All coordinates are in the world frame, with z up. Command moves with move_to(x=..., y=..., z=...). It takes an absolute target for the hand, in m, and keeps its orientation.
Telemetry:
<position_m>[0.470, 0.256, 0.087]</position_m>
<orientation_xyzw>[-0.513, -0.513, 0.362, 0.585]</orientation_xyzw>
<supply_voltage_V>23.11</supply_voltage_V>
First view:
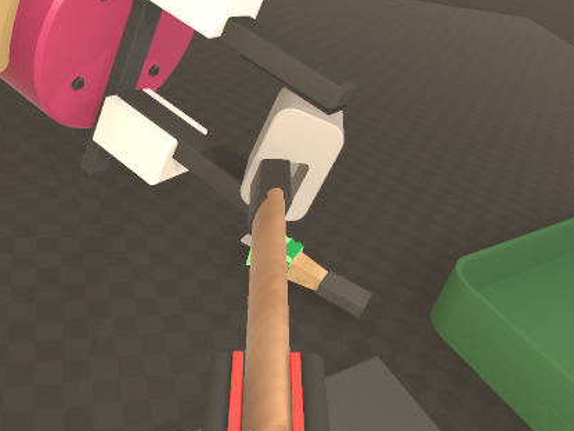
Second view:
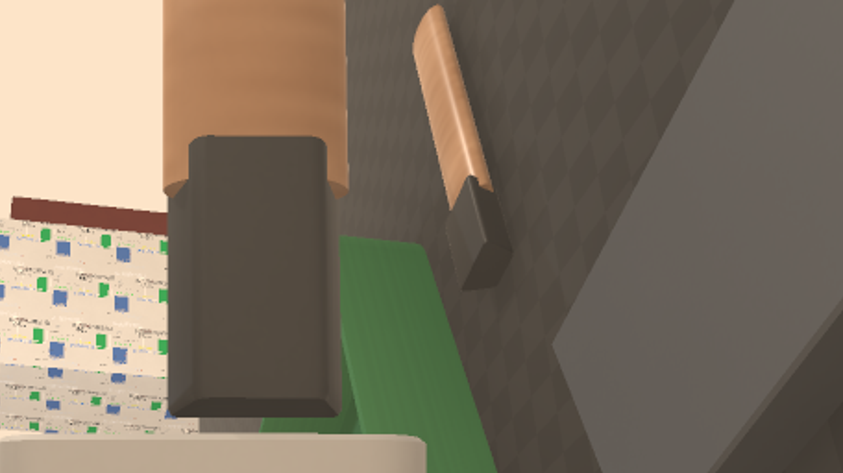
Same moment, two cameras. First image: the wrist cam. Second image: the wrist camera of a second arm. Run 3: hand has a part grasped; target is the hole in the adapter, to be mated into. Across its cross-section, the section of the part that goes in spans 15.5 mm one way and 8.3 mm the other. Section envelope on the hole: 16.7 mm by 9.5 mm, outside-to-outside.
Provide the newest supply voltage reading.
23.11 V
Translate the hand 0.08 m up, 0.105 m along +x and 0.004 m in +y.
move_to(x=0.575, y=0.260, z=0.167)
